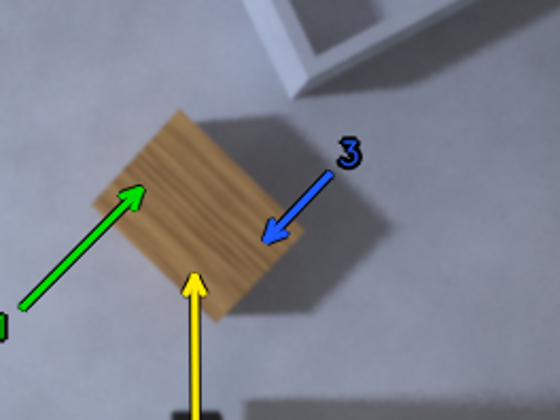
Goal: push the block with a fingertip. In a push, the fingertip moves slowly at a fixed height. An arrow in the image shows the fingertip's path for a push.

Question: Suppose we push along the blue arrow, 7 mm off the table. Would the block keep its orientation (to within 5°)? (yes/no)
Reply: no
